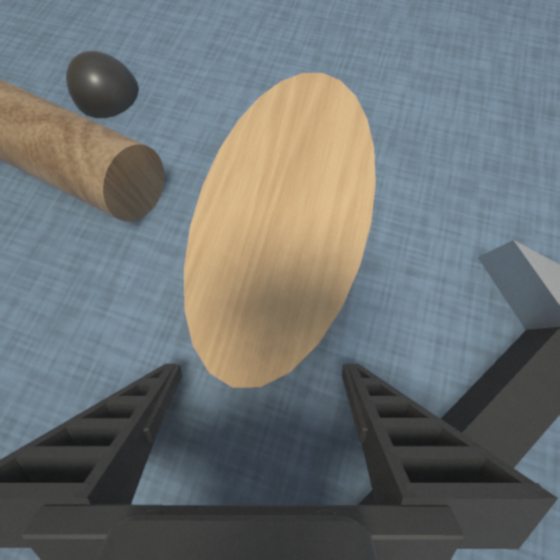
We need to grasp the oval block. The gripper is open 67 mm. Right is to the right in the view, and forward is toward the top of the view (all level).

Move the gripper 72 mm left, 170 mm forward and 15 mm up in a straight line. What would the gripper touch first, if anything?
The oval block
